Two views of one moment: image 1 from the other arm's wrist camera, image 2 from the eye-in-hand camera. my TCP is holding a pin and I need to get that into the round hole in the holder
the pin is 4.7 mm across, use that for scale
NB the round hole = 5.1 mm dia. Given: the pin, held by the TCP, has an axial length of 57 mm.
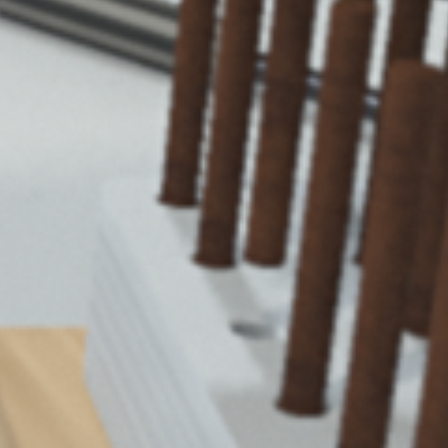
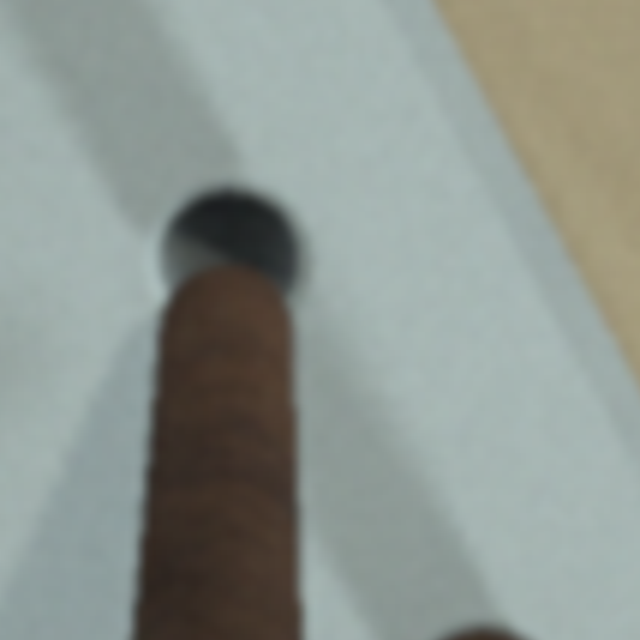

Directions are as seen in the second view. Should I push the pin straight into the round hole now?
Yes. It's lined up and straight, so push it straight in.
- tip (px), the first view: (264, 260)
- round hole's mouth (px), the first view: (255, 328)
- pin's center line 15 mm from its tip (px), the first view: (280, 126)
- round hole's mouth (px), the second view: (229, 262)
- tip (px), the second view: (226, 332)
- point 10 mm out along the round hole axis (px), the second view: (226, 349)
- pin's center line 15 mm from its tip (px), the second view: (221, 487)
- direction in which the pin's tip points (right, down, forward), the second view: [0.01, -0.43, 0.90]
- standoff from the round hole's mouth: 7.9 mm
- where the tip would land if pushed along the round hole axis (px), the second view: (228, 264)
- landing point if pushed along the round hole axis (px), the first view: (256, 328)
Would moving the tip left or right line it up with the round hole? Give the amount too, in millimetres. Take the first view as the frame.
0.1 mm left
